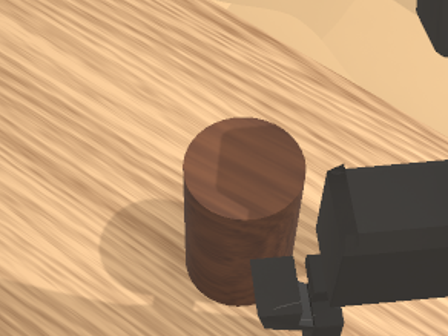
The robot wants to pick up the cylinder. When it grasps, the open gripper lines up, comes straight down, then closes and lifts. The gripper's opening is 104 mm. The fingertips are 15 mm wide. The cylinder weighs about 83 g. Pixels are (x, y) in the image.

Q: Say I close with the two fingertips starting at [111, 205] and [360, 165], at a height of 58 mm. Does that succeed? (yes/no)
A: yes
